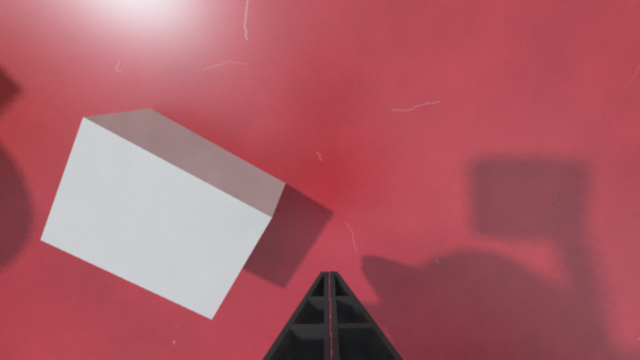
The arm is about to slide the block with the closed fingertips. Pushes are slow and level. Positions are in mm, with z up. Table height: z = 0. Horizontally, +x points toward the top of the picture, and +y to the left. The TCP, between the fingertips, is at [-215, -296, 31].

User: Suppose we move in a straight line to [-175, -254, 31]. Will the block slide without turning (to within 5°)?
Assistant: No

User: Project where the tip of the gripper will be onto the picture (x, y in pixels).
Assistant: [202, 172]
